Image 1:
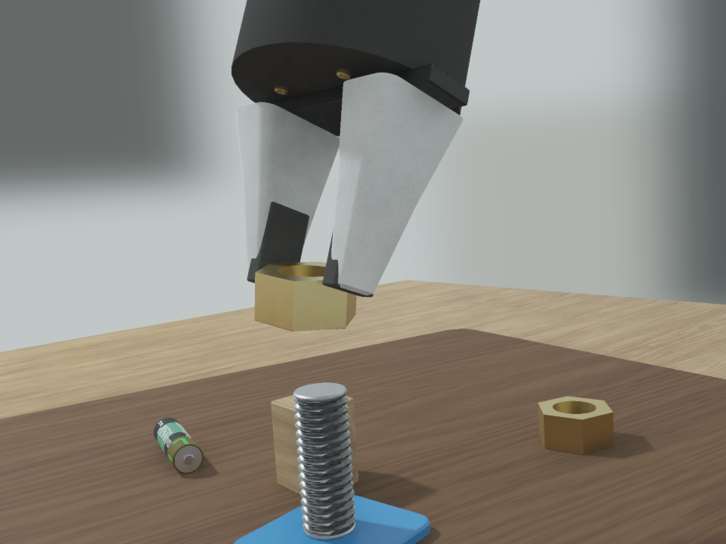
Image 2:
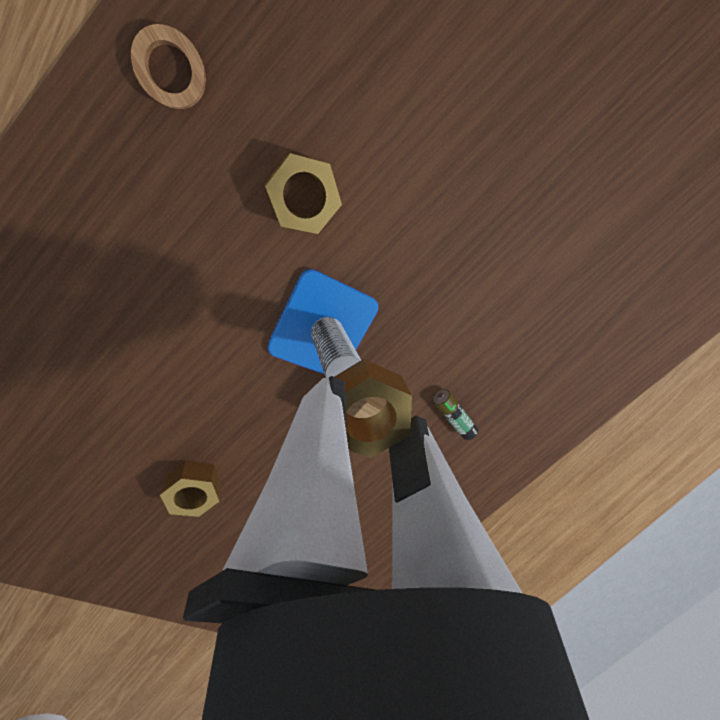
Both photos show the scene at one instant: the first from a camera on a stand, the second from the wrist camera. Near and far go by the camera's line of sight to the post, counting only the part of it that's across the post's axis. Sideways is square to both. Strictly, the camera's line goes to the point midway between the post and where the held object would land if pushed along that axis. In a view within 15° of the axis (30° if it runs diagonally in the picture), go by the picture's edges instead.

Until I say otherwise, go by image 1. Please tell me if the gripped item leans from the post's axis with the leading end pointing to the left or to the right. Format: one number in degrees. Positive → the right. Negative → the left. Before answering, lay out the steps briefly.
Leading end at (306, 318)
10 mm back along its center line: (307, 290)
If it were straight, that would be at (304, 290)
The difference has a component of 2.8 px to the right
At about 2.86 px/mm, that's 2.8 / 2.86 = 1.0 mm
Its tail end leans asin(1.0 / 10) = 6° that way, so its leading end points to the left
So: -6
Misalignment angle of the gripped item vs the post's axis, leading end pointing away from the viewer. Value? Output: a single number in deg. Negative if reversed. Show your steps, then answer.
If it were straight, the gripped item would be seen about 80° from end-on
It's seen about 75° from end-on
Its tail end leans 80 - 75 = 5° toward the viewer, so its leading end points away from the viewer
So: 5
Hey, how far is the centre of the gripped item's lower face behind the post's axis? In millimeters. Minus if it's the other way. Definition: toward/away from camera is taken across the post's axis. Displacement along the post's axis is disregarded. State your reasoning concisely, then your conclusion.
Image 1: leading end at (306, 318), post at (319, 389)
Image 2: leading end at (364, 397), post at (345, 373)
Let g be the gap along the axis, d the offset away from image 1's camera, and s the offset to the right in image 1
s ≈ -2.9 mm
In image 1 it looks 25.3 mm out along the axis: 0.96 g + 0.27 d = 25.3
In image 2 it looks 12.8 mm out along the axis: 0.54 g + 0.84 d - 0.06 s = 12.8
Solving: g = 27.0 mm, d = -2.3 mm
So: -2.3
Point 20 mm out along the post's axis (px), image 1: (315, 335)
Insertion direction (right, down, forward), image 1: [0.06, 0.99, 0.11]
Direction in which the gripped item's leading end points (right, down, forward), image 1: [-0.04, 0.98, 0.19]
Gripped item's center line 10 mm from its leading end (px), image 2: (367, 410)
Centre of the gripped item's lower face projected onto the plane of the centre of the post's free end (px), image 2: (349, 367)
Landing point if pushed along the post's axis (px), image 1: (311, 391)
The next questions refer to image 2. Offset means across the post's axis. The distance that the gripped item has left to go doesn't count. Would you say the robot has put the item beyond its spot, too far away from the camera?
No
